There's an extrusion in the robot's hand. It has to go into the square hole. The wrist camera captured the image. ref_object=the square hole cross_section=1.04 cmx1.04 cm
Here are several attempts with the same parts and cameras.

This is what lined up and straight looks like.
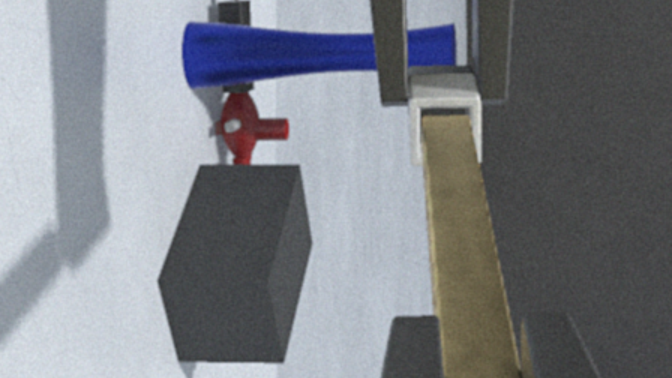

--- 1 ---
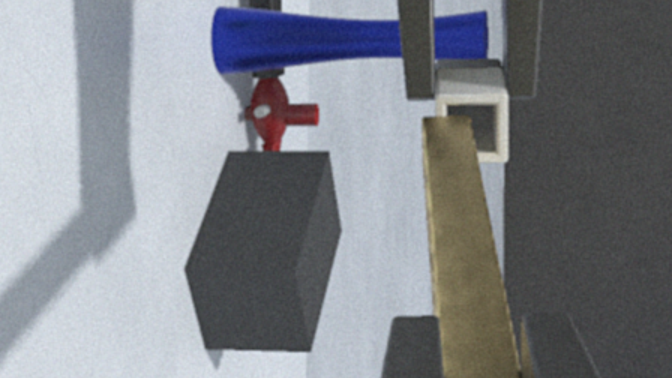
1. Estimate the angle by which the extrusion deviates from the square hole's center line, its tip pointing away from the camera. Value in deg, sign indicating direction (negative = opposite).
1
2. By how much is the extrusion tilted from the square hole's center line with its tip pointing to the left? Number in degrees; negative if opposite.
2
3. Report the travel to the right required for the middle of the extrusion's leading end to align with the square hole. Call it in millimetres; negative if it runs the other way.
5
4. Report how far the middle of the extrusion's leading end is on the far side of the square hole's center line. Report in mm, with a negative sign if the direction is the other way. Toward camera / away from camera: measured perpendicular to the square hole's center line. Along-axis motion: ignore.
2
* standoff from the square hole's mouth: 0 mm

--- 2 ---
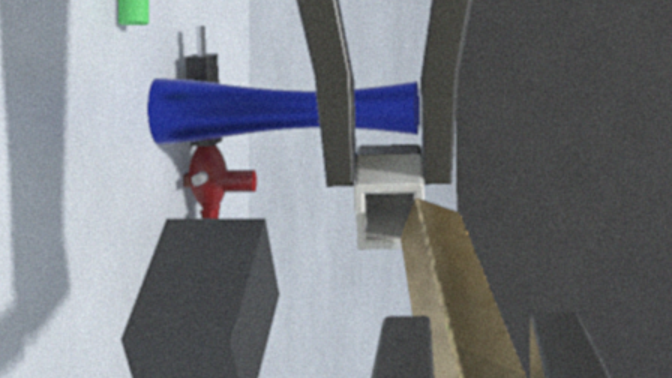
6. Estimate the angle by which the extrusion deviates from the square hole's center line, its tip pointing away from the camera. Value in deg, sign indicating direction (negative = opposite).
9
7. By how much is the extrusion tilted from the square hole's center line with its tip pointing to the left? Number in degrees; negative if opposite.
2
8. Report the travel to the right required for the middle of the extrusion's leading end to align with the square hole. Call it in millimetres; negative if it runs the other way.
-8
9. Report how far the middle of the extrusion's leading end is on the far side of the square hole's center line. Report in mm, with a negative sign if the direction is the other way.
1
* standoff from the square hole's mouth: 5 mm

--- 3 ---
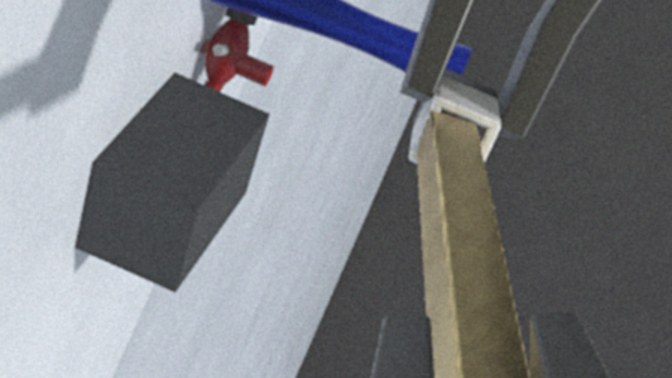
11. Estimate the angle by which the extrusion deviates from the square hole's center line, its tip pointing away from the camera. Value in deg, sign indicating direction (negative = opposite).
-1
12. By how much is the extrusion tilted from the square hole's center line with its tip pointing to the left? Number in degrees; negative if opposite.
3
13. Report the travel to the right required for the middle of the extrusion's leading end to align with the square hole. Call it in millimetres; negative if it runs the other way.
2
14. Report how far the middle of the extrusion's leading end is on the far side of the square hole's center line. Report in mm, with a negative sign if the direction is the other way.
-1
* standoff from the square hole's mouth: 1 mm
